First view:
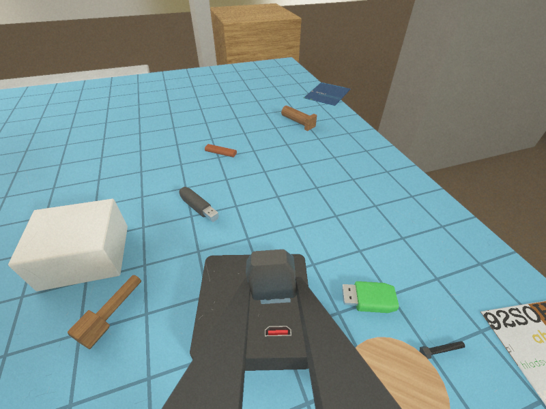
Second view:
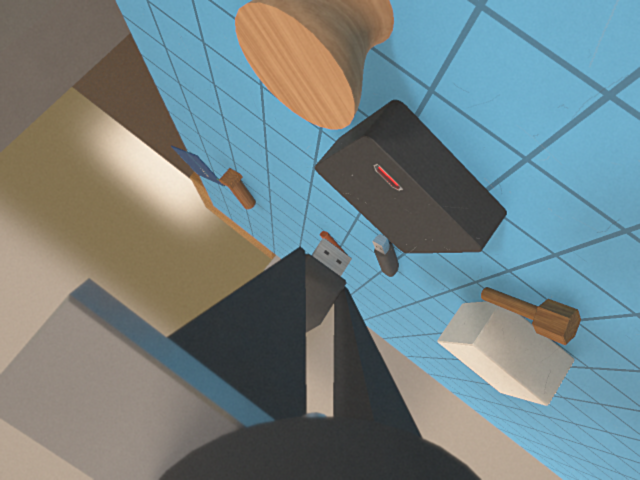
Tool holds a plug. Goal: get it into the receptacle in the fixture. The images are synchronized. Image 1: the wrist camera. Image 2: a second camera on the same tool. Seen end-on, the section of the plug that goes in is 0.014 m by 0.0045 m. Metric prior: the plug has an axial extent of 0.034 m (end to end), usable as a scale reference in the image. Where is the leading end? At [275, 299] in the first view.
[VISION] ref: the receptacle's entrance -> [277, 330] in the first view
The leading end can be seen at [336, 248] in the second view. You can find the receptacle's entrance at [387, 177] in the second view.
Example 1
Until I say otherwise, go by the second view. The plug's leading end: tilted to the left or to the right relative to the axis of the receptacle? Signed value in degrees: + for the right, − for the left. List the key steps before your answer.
Leading end at [336, 248]
20 mm back along its center line: [309, 290]
If it were straight, that would be at [305, 287]
The difference has a component of 4.7 px to the right
At about 2.59 px/mm, that's 4.7 / 2.59 = 1.8 mm
Its back end leans asin(1.8 / 20) = 5° that way, so its leading end points to the left
Answer: -5
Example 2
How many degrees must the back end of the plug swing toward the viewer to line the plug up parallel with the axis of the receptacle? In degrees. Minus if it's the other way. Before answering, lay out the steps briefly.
If it were straight, the plug would be seen about 76° from end-on
It's seen about 77° from end-on
Its back end leans 77 - 76 = 1° away from the viewer, so its leading end points toward the viewer
Answer: 1
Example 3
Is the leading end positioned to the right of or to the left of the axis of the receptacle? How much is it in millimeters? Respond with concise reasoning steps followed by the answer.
Leading end at [336, 248], receptacle at [387, 177]
Gap along the axis ≈ 36.8 mm
Pushed straight in, it lands at [390, 180]
Its miss has a component of 3.9 px to the right
Scale that way ≈ 2.42 px/mm
Offset = 3.9 / 2.42 = 1.6 mm
Answer: Right, 1.6 mm
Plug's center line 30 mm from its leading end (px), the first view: [269, 263]
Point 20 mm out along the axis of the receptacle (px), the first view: [278, 315]
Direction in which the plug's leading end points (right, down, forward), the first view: [0.09, 0.71, 0.70]
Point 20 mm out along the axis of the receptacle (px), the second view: [358, 213]
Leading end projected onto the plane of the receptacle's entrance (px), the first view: [274, 330]
